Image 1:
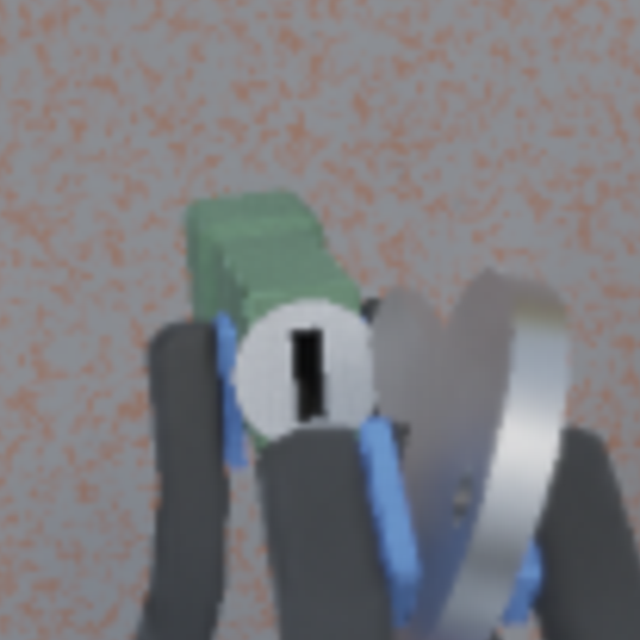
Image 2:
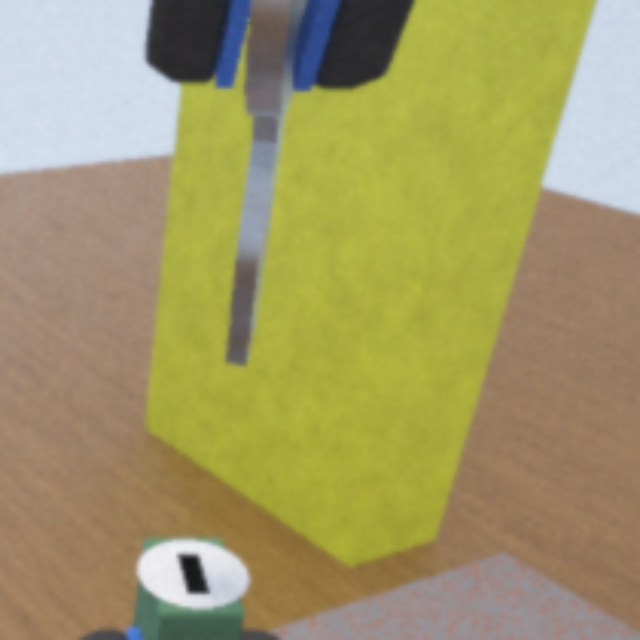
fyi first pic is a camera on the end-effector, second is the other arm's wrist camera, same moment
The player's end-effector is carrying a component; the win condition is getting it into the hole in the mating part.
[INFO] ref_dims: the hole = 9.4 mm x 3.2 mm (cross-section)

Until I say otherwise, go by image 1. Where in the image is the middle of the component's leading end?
x=386, y=330
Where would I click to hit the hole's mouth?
x=308, y=374
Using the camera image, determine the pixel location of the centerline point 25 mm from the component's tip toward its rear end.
x=430, y=402
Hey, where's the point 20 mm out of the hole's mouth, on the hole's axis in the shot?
x=341, y=426
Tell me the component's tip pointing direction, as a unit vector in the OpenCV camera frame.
[0.00, -0.30, 0.95]
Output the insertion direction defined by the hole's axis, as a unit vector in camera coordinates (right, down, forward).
[-0.04, -0.30, 0.95]
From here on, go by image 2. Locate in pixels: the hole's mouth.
x=193, y=573
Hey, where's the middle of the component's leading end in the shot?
x=237, y=360
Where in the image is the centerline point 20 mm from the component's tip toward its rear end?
x=258, y=196
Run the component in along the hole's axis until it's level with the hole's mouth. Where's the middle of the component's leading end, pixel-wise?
x=205, y=530
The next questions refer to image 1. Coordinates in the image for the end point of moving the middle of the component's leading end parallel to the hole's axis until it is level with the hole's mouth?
x=337, y=272
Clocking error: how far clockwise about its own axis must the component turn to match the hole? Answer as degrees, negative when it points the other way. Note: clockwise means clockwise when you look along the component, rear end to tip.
-20
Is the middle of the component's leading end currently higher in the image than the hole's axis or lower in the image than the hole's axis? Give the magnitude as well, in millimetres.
10.2 mm higher
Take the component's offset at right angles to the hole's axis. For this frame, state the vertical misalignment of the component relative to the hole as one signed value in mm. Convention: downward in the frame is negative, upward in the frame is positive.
+10.2 mm
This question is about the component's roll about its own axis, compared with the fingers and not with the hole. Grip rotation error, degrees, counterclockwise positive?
-14°
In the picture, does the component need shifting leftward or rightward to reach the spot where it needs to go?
It needs shifting leftward.
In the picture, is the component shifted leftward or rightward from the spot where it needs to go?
It's shifted rightward.
